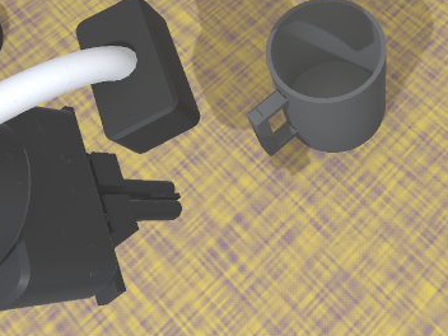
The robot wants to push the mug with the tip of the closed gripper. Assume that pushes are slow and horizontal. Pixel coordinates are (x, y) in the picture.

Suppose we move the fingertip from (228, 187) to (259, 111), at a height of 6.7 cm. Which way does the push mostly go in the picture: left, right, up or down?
up

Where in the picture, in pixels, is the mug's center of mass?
(325, 87)

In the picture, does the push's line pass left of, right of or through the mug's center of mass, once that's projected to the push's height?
Left of it

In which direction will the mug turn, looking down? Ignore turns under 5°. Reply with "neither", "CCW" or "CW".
CW
